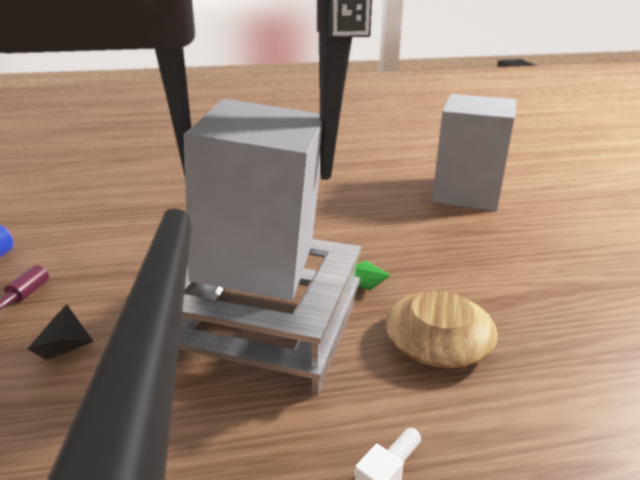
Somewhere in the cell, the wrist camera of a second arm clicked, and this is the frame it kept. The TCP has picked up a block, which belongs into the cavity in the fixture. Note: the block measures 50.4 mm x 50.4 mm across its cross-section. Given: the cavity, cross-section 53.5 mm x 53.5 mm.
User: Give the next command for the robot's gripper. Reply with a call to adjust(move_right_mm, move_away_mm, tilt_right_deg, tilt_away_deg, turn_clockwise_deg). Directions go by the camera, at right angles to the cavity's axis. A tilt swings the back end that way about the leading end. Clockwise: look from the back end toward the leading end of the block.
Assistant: adjust(2.5, -3.7, -6, 3, 7)
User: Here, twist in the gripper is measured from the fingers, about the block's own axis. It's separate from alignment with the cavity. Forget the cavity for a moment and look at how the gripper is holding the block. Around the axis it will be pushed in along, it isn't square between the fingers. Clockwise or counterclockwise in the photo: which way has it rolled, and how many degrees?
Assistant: clockwise, 23 degrees
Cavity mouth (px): (259, 271)
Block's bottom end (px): (254, 262)
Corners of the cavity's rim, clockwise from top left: (233, 238), (325, 252), (292, 311), (186, 291)
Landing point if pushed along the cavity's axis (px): (254, 267)
